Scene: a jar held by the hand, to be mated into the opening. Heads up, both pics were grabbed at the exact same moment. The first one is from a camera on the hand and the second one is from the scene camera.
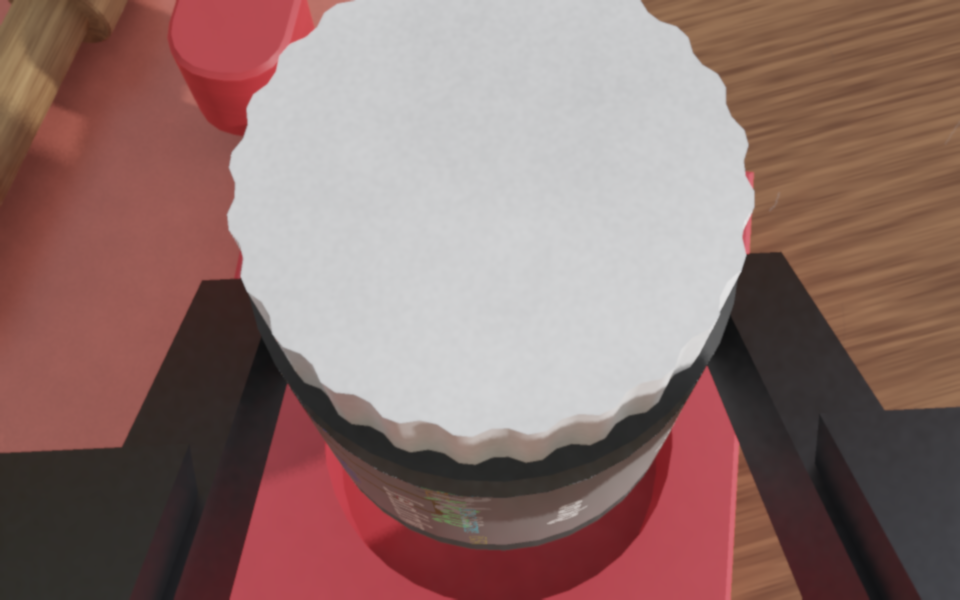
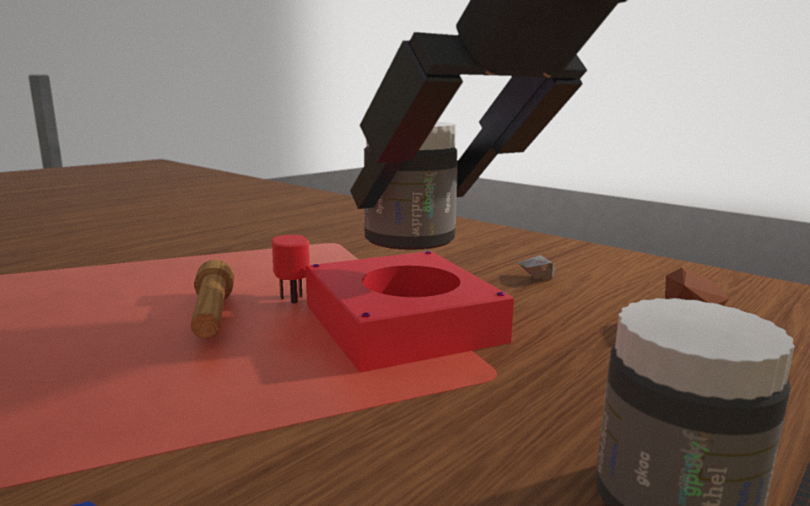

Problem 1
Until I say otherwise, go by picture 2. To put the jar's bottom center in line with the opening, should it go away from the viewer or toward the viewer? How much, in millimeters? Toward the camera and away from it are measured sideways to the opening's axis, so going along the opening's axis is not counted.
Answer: 1.6 mm toward
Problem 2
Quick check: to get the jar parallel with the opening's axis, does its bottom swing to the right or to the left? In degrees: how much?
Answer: 0°
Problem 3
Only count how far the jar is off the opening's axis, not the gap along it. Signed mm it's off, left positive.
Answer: 1.3 mm
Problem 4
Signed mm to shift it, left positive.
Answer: -1.3 mm
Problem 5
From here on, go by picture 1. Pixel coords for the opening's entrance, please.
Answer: (497, 425)
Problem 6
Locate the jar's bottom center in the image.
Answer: (495, 373)
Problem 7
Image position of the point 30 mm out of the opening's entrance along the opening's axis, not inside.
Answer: (496, 377)
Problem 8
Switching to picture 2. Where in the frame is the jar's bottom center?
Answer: (409, 238)
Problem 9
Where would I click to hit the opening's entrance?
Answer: (411, 280)
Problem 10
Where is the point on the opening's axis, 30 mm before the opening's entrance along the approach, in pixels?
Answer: (411, 231)
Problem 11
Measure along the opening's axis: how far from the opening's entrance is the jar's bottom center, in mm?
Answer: 25.2 mm
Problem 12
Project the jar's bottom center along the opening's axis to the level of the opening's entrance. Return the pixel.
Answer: (409, 279)
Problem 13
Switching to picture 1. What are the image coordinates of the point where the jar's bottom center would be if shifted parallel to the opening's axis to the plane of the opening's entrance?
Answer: (496, 414)
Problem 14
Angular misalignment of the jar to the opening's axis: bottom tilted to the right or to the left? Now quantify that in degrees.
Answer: 0°
